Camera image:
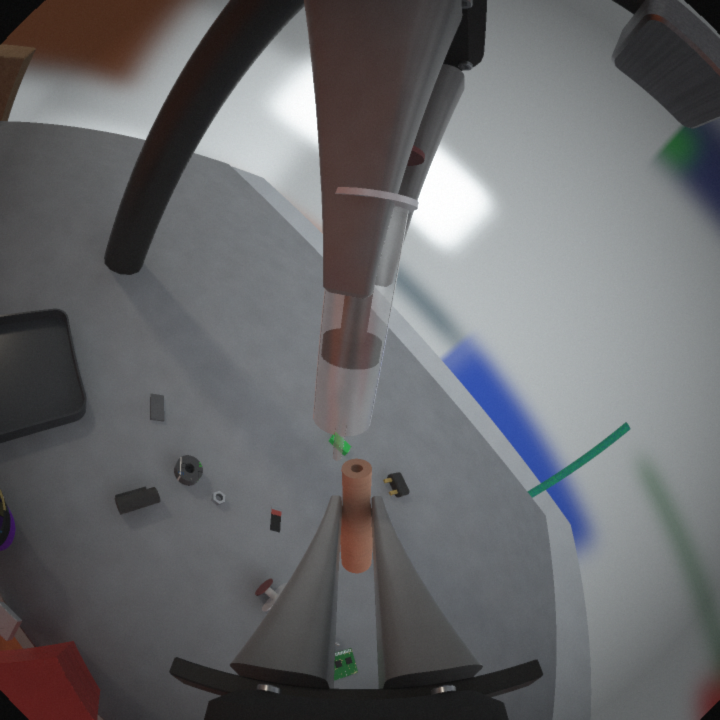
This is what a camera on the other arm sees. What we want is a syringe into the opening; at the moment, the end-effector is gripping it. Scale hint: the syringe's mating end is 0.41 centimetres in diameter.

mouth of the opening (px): (356, 468)
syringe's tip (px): (336, 457)
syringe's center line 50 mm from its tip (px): (353, 331)
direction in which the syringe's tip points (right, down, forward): [-0.14, 0.90, 0.42]
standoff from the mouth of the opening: 3.7 mm
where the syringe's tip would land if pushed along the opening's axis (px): (337, 465)
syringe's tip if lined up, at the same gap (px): (356, 461)
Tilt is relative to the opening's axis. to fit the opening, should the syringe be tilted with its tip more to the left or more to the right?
right
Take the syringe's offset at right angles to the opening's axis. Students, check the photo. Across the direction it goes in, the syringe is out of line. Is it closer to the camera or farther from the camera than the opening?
Farther
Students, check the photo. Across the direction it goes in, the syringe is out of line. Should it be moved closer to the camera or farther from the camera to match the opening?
Closer
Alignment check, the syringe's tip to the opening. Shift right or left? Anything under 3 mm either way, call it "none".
right
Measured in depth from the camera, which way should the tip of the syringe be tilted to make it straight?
Toward the camera
